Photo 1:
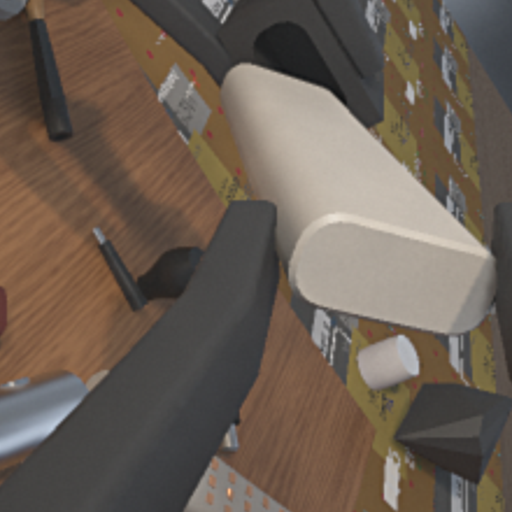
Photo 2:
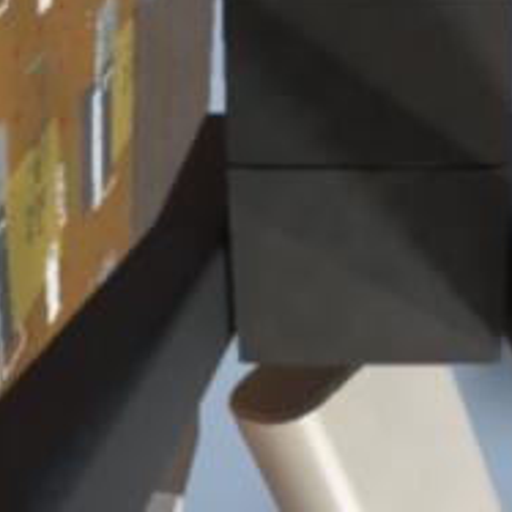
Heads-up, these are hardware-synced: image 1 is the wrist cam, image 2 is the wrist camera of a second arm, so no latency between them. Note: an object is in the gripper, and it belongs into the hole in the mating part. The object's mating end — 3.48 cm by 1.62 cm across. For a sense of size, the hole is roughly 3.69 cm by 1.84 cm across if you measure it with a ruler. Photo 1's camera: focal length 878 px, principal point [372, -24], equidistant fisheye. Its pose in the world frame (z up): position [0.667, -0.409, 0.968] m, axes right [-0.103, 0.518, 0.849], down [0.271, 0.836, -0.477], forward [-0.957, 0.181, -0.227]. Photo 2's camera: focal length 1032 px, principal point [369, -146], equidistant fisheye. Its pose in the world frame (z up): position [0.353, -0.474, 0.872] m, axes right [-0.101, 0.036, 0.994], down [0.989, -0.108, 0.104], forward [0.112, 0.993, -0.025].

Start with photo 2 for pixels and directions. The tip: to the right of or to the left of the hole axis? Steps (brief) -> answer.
Tip at [327, 343], hole at [369, 266]
Gap along the axis ≈ 13.0 mm
Pushed straight in, it lands at [325, 266]
Its miss has a component of 43.7 px to the left
Scale that way ≈ 7.28 px/mm
Offset = 43.7 / 7.28 = 6.0 mm
So: left
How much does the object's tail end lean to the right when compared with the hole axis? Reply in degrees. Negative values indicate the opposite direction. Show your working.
Tip at [327, 343]
30 mm back along its center line: [388, 488]
If it were straight, that would be at [330, 495]
The difference has a component of 57.5 px to the right
At about 6.46 px/mm, that's 57.5 / 6.46 = 8.9 mm
Its tail end leans asin(8.9 / 30) = 17° that way, so its tip points to the left
So: +17
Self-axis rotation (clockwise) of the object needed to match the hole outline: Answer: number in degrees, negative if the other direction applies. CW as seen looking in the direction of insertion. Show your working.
Across its tip, its midline runs from [250, 410] to [395, 282]
Matched to the hole, that would run from [322, 411] to [331, 286]
So it's rolled about 39° anticlockwise
So: +39
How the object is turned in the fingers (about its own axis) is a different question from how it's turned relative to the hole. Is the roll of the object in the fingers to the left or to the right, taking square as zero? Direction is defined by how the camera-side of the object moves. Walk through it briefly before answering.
Across its tip, its midline runs from [250, 410] to [395, 282]
Square in the fingers, that would run from [227, 397] to [420, 290]
So it's rolled about 20° to the right
So: right
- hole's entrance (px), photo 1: [300, 77]
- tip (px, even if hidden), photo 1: [278, 101]
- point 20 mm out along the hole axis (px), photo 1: [293, 101]
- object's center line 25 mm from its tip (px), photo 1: [292, 122]
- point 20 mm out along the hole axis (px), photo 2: [369, 382]
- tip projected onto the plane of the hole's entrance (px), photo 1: [283, 86]
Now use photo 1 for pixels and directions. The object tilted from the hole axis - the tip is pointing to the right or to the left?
left
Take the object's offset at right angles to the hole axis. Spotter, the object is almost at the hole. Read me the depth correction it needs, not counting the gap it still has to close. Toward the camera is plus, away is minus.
+4.4 mm
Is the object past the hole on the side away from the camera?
Yes
